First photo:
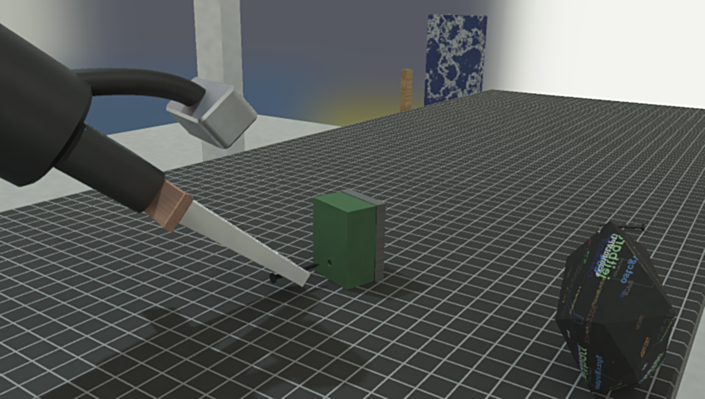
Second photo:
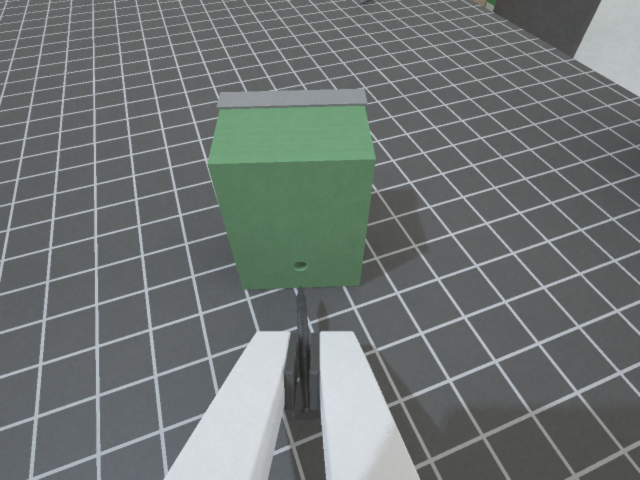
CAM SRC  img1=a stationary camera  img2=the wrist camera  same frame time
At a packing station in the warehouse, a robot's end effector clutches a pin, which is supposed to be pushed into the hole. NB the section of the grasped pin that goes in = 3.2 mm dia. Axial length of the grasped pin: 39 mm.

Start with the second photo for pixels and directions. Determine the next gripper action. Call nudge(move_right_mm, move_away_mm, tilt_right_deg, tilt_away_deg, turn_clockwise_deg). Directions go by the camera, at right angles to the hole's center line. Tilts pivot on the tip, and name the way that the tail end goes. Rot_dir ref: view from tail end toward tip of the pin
nudge(0.1, 1.2, -2, 0, 0)
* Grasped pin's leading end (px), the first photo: (319, 264)
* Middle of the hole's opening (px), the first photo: (329, 262)
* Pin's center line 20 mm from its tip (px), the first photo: (295, 271)
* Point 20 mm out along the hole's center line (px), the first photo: (305, 269)
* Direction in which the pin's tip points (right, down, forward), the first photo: [0.77, -0.18, 0.61]
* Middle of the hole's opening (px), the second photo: (300, 266)
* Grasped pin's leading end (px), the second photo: (300, 285)
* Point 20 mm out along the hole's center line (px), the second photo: (300, 321)
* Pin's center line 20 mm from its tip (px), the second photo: (303, 346)
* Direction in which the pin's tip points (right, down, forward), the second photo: [-0.08, -0.76, 0.64]
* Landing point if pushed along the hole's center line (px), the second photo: (300, 264)
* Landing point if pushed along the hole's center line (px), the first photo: (329, 261)
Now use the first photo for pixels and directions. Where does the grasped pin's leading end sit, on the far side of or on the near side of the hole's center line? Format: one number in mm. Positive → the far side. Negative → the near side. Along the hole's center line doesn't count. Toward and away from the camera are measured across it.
-0.5
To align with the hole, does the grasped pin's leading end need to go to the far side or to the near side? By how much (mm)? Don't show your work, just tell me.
Far side, 0.5 mm
